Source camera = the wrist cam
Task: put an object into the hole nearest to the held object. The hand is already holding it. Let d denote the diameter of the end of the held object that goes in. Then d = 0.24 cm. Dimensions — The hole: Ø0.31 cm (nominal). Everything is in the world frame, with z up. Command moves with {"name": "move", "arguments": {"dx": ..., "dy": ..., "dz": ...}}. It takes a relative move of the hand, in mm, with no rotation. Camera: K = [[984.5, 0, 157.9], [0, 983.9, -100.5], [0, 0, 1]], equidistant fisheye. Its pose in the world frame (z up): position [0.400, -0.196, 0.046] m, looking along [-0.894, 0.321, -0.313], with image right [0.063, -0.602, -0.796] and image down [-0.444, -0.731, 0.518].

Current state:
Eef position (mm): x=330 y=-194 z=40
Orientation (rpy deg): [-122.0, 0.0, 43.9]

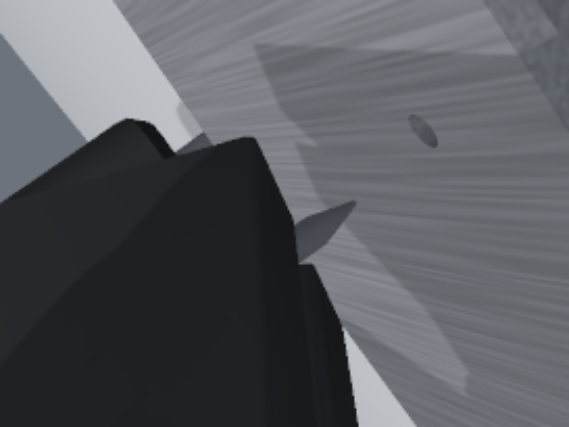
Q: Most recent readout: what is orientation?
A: [-122.0, 0.0, 43.9]
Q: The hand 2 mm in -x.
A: {"name": "move", "arguments": {"dx": -2, "dy": 0, "dz": 0}}
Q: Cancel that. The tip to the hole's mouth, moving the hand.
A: {"name": "move", "arguments": {"dx": 0, "dy": 1, "dz": -8}}
